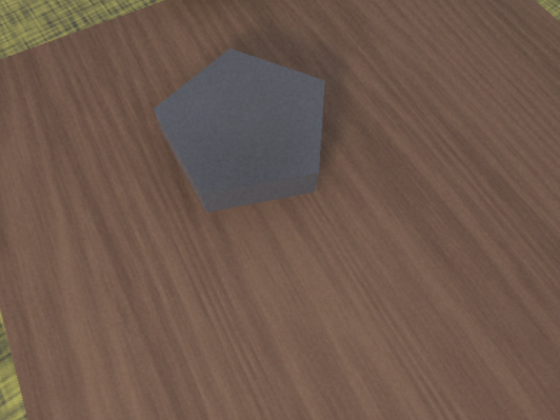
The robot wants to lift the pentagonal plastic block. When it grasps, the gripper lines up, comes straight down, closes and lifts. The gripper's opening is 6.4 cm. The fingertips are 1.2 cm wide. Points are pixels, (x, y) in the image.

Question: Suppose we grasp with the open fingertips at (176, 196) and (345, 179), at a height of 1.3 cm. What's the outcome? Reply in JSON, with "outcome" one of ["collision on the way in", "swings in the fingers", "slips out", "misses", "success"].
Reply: {"outcome": "success"}
